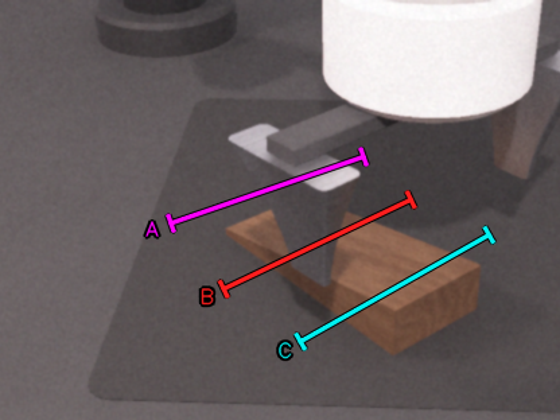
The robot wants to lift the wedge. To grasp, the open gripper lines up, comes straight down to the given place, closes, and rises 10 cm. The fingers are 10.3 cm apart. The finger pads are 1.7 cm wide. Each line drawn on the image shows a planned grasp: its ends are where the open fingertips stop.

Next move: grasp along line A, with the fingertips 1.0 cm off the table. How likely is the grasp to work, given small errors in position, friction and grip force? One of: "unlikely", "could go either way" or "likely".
unlikely
